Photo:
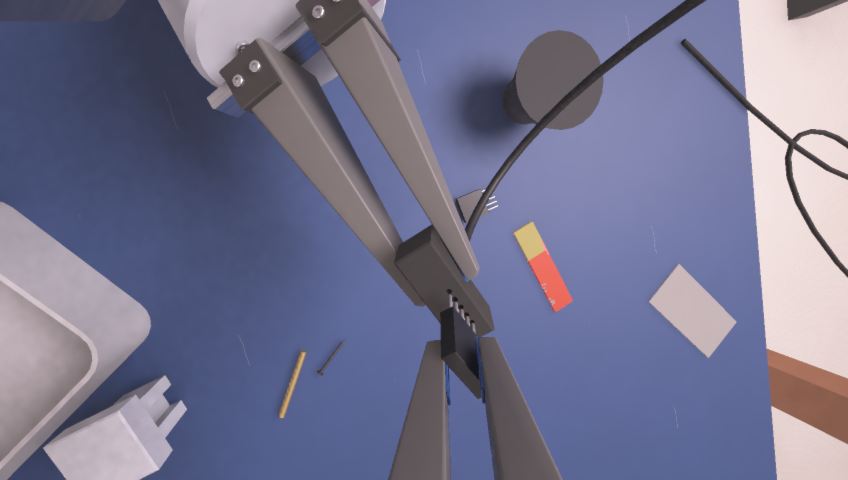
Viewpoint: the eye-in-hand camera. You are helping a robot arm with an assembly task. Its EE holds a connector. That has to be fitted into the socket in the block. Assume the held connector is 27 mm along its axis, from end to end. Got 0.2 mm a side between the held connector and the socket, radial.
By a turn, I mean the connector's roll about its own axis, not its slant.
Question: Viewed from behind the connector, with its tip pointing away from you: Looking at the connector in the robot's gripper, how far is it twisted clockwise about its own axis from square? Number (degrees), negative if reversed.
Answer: -28

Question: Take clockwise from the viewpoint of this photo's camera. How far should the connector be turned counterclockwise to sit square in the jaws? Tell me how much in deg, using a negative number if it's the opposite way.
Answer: -28
